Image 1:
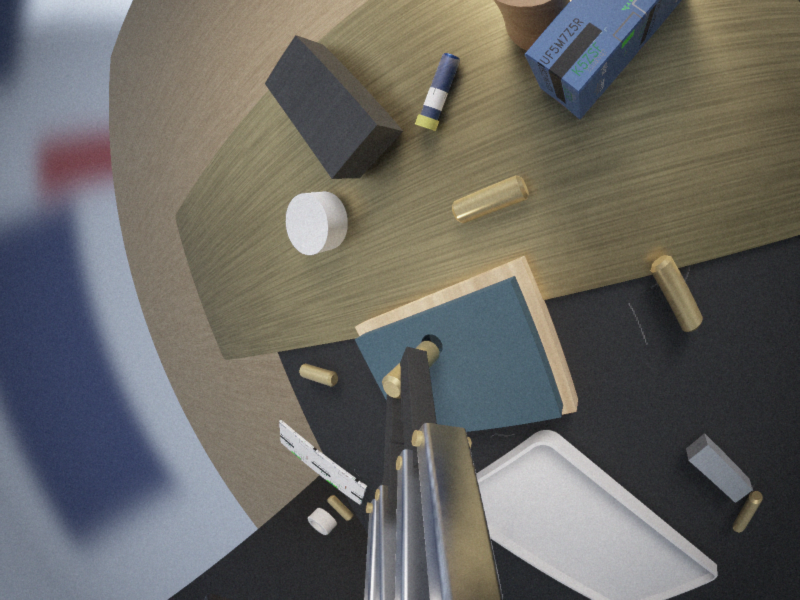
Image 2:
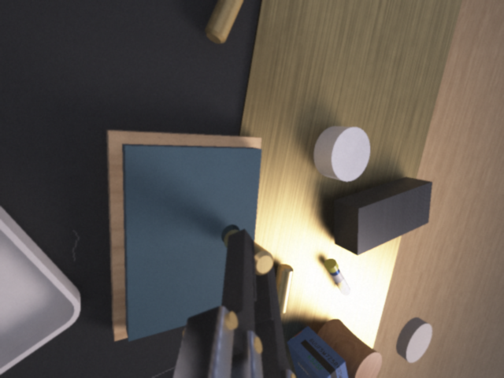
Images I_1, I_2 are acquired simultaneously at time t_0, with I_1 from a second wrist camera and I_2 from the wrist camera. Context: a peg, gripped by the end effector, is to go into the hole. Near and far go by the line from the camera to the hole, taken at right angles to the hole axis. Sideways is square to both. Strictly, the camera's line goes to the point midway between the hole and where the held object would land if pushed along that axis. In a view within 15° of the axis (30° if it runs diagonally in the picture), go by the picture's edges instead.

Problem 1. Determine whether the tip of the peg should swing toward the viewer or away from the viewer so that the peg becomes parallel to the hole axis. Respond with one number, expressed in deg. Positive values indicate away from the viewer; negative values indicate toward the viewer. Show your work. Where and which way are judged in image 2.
If it were straight, the peg would be seen about 35° from end-on
It's seen about 31° from end-on
Its rear end leans 35 - 31 = 4° toward the viewer, so its tip points away from the viewer
=> -4
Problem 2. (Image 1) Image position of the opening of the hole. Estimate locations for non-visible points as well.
[431, 345]
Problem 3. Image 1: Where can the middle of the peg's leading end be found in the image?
[430, 349]
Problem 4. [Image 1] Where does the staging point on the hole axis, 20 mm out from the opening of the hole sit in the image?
[413, 362]
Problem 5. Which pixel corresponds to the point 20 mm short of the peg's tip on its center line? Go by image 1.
[410, 370]
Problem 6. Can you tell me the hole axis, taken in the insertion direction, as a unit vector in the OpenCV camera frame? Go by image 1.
[0.52, -0.31, 0.80]
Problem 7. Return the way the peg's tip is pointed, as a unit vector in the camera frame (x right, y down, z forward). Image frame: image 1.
[0.53, -0.36, 0.77]
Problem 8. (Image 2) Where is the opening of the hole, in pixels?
[230, 234]
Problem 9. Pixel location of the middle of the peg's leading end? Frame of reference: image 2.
[232, 238]
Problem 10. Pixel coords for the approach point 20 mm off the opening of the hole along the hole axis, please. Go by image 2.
[247, 247]
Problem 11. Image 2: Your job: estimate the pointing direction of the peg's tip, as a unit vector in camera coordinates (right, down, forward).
[-0.45, -0.16, 0.88]
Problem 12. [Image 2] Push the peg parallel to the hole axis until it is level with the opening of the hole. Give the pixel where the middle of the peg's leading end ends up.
[229, 236]
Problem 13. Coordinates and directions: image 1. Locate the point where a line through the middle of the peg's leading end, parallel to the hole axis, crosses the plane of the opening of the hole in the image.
[434, 346]
